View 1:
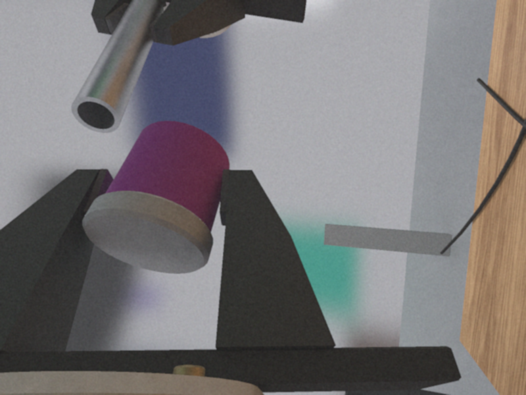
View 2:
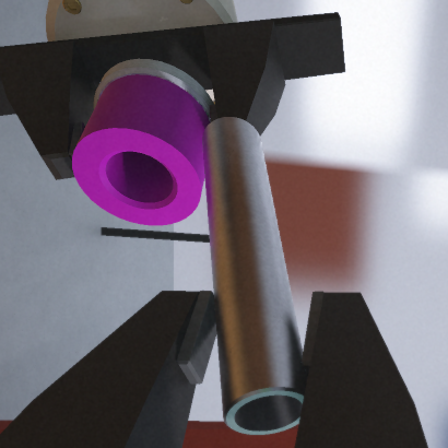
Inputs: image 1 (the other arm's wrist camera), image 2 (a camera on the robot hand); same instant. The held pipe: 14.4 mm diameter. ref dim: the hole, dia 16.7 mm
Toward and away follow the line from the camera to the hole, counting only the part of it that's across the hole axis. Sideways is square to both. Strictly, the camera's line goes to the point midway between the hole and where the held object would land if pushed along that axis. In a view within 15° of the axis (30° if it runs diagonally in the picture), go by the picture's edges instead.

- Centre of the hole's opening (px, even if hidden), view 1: (184, 157)
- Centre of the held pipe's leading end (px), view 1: (96, 115)
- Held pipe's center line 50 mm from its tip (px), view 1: (133, 39)
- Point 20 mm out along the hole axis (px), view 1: (200, 120)
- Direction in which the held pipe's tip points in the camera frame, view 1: [0.01, 0.80, -0.60]
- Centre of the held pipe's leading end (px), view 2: (232, 143)
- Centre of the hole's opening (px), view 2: (139, 181)
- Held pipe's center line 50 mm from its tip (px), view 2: (251, 280)
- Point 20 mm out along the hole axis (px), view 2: (122, 230)
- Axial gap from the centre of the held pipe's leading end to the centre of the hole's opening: 2.7 mm
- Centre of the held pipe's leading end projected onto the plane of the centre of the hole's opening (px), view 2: (233, 137)
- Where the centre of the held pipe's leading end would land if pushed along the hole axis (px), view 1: (92, 121)
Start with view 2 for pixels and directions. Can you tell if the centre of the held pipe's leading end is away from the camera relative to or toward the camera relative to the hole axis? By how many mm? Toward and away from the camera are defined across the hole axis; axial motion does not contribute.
Toward, 23.7 mm
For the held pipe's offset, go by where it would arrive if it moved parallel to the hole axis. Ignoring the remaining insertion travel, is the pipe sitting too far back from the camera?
No.
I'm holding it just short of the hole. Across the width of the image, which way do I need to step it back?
To the left.
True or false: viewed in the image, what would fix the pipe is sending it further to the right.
False
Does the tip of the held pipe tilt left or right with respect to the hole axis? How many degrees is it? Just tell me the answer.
Left, 8 degrees
